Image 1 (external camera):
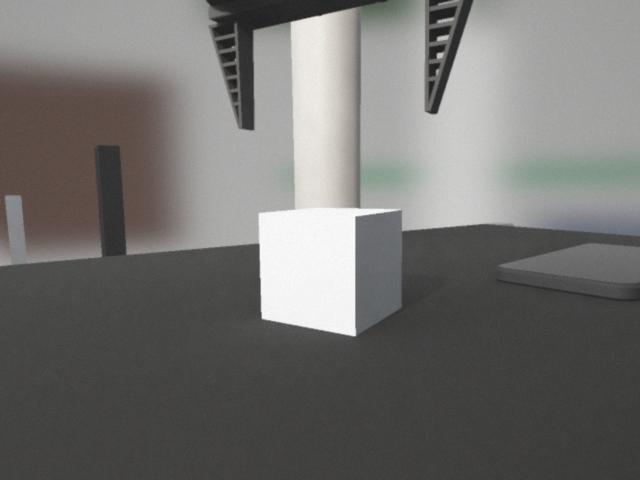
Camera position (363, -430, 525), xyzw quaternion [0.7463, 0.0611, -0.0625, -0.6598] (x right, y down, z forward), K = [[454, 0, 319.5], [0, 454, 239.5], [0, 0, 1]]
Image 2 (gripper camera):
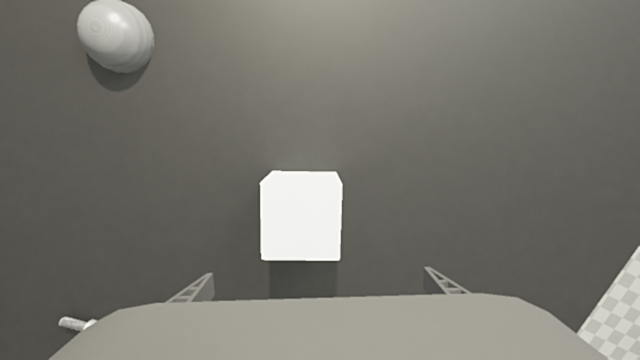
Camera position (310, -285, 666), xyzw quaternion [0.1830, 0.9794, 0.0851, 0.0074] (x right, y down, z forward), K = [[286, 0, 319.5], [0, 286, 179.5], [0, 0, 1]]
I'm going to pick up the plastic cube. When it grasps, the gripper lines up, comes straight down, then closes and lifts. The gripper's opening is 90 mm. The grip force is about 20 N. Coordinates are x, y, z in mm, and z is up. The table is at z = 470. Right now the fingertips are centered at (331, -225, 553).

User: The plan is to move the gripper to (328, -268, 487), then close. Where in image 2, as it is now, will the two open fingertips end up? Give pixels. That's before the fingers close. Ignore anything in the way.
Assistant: (227, 169) and (369, 165)

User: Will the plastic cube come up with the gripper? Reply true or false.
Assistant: false
